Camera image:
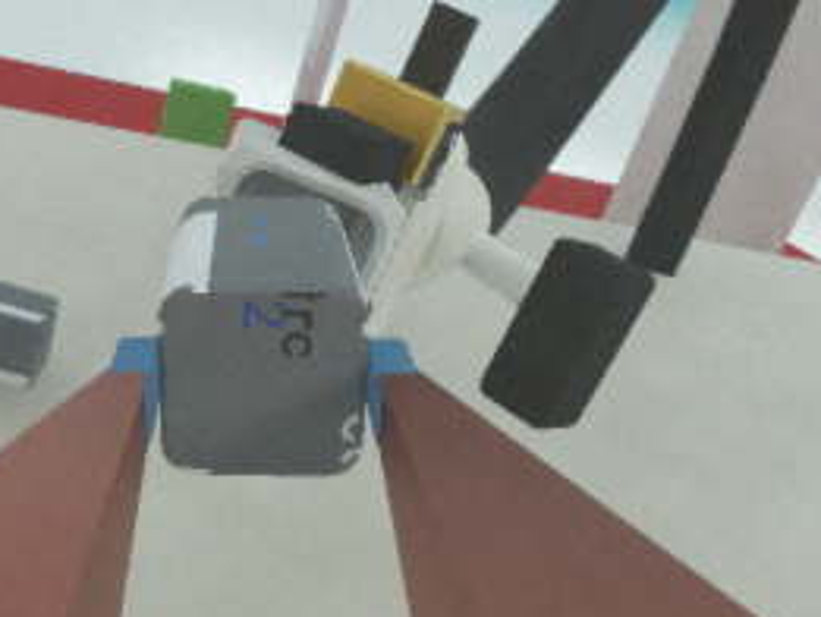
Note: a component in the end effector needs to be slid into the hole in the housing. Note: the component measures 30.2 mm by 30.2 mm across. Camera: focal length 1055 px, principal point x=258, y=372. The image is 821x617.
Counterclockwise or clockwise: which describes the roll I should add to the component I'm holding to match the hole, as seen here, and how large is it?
Clockwise, 22°.

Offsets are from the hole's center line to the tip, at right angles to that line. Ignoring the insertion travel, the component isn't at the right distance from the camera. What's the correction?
Move it farther from the camera.

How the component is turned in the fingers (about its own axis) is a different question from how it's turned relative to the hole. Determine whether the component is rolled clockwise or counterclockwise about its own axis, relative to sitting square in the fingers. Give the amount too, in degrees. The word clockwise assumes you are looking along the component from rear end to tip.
0°

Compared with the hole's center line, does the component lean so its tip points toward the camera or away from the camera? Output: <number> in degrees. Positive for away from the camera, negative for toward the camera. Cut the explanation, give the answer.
-1
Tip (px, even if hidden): x=260, y=272
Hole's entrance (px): x=287, y=261
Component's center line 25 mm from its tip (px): x=261, y=315
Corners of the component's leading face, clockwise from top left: x=185, y=200, x=336, y=201, x=330, y=341, x=188, y=340
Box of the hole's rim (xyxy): [190, 162, 386, 353]
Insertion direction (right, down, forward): [0.01, -0.36, 0.93]
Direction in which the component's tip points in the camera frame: [-0.01, -0.38, 0.92]
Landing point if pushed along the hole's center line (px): x=260, y=252
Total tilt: 1°
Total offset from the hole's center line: 5.8 mm
